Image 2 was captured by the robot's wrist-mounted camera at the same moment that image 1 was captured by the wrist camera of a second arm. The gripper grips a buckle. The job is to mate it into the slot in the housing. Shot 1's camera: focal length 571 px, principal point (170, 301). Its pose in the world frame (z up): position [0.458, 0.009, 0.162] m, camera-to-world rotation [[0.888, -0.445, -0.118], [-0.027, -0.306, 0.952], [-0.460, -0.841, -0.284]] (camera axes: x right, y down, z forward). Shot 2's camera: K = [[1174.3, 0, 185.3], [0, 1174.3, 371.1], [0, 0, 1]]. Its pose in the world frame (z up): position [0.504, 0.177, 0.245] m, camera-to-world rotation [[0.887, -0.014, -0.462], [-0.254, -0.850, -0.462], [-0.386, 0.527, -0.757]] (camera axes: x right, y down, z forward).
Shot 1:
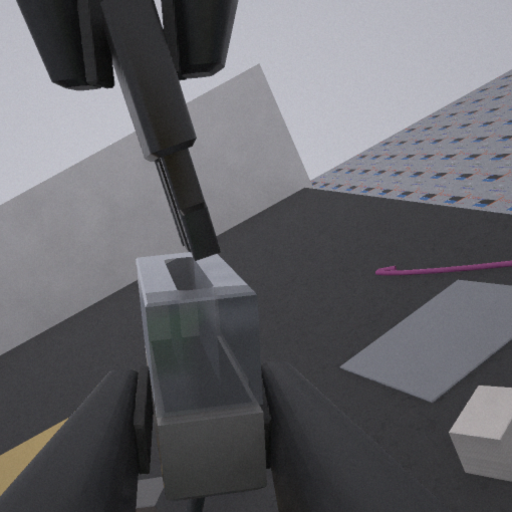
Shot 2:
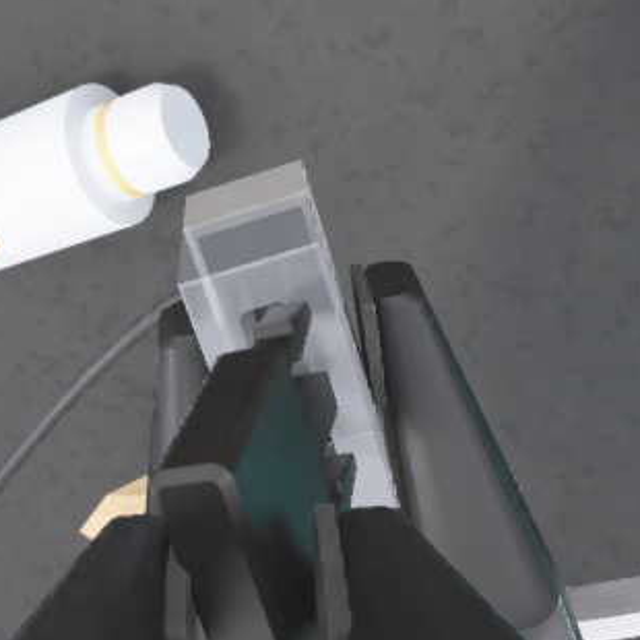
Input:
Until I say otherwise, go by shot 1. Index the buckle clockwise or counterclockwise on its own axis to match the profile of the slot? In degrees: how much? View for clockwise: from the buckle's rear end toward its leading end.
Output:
1 degree counterclockwise
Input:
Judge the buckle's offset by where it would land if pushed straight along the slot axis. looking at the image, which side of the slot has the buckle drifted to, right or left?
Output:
right
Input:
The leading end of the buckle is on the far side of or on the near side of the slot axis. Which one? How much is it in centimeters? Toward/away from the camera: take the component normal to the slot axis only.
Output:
0.29 cm to the far side
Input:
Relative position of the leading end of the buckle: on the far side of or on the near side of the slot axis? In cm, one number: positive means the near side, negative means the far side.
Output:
-0.29
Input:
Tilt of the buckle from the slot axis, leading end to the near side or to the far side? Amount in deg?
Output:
1 degree to the near side
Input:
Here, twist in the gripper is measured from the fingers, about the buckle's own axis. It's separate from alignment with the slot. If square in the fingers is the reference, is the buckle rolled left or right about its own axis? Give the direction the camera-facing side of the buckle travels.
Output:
Right
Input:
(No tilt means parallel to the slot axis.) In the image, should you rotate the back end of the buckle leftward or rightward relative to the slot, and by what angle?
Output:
Rightward, 13°
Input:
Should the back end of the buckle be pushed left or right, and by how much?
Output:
Right, 13°
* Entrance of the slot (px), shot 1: (186, 271)
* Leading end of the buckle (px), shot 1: (199, 248)
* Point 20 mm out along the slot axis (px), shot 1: (176, 155)
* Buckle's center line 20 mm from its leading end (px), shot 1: (164, 138)
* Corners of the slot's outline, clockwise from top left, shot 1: (163, 259), (192, 256), (215, 287), (177, 291)
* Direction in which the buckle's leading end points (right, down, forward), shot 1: [0.32, 0.92, 0.23]
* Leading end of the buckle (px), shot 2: (314, 390)
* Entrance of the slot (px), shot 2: (293, 402)
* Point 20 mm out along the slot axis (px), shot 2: (303, 493)
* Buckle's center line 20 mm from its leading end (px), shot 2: (281, 484)
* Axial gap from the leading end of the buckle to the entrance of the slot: 0.35 cm
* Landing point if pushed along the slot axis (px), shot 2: (312, 377)
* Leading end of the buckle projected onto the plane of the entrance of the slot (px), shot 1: (201, 267)
